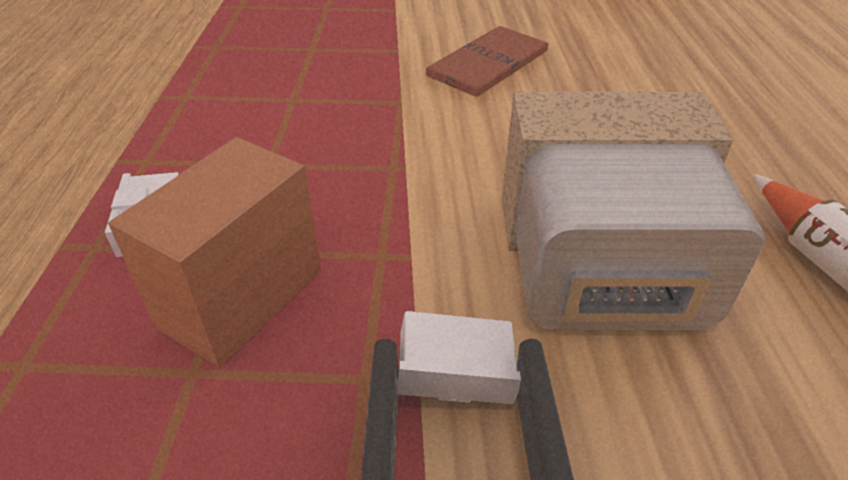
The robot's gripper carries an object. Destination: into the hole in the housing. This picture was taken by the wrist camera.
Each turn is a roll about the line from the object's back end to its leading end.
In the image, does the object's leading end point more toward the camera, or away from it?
Away
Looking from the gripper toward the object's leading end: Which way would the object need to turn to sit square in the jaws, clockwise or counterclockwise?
Counterclockwise
